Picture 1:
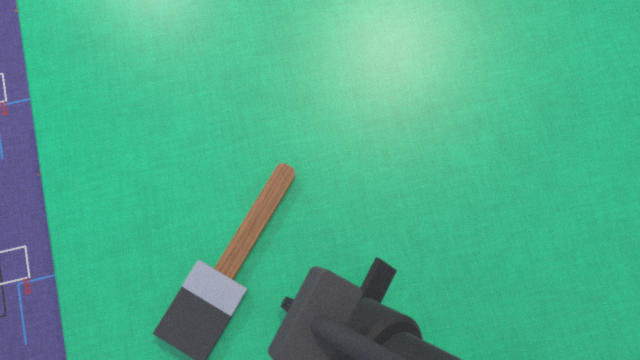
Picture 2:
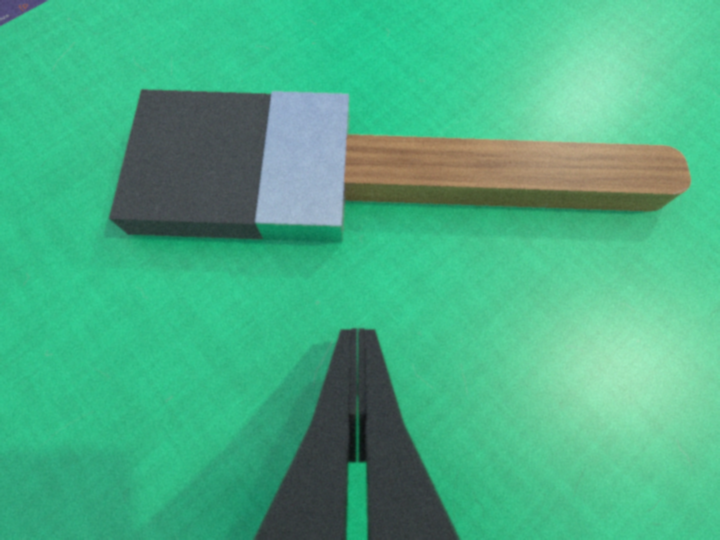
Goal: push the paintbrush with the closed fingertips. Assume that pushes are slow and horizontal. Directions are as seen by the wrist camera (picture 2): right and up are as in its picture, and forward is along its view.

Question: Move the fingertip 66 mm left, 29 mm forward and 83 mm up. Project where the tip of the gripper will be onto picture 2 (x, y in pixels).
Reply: (169, 96)

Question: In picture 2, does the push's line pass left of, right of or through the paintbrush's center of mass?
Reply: Left of it

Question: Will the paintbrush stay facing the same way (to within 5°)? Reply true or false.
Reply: false

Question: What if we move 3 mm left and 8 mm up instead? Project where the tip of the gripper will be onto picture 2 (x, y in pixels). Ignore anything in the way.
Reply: (346, 319)

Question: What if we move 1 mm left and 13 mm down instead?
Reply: (352, 394)
